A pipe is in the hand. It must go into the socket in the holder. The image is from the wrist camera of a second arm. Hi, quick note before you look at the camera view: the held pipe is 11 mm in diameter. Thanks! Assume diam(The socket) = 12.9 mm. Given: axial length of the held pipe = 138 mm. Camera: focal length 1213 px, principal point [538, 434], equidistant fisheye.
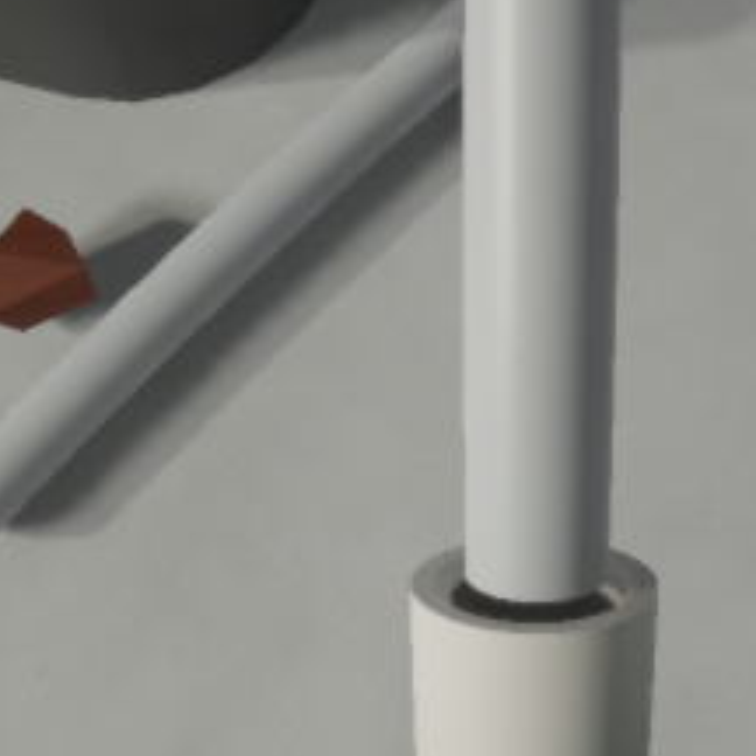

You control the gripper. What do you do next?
Shift the pipe 0.7 mm closer to the camera. Then slide it straight in.
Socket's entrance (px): [534, 581]
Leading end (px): [537, 573]
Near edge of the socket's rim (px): [534, 616]
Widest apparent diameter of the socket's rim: 168 px
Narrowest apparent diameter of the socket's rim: 65 px
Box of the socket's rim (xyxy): [450, 550, 618, 615]
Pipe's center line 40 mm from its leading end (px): [543, 37]
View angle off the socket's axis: 67°
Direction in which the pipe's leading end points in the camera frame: [-0.01, 0.96, 0.27]
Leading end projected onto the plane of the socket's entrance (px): [537, 577]
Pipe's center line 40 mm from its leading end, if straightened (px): [543, 37]
